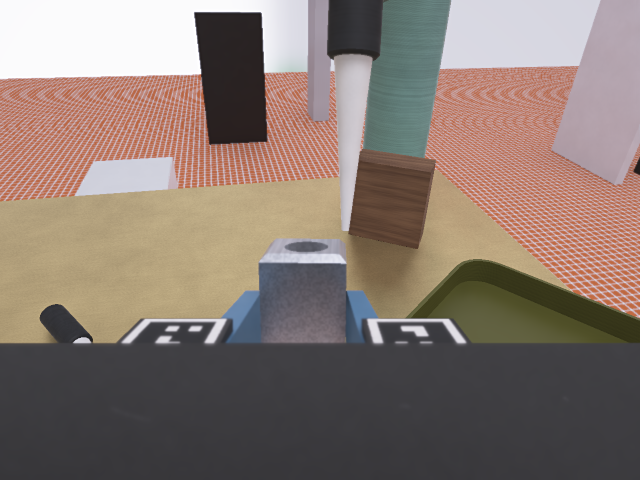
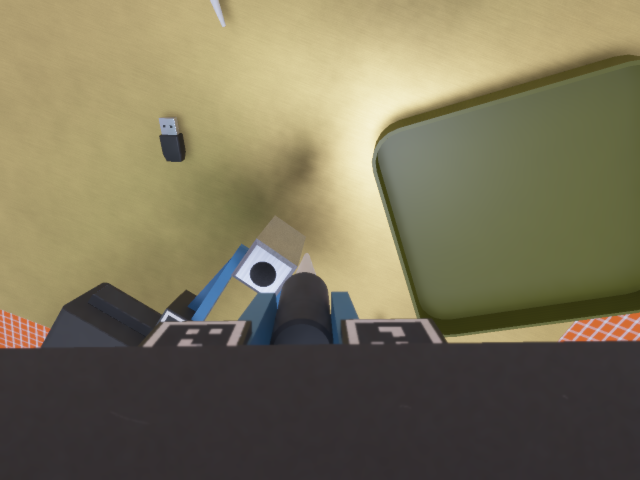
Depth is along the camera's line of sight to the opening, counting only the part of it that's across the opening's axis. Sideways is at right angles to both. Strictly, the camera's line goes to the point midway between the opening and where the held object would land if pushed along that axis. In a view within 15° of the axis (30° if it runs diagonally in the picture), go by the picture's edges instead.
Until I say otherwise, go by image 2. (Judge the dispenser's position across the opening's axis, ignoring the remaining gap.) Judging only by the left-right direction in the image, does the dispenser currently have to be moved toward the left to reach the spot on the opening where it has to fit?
Yes
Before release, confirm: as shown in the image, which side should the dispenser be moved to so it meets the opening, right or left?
Left
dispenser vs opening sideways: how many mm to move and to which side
15 mm, left
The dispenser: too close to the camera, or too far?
Too close
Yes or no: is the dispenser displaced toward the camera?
Yes
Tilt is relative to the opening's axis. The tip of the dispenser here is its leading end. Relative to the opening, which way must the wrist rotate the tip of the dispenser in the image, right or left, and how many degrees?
Right, 2 degrees
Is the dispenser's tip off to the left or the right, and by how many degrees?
The left, 2°
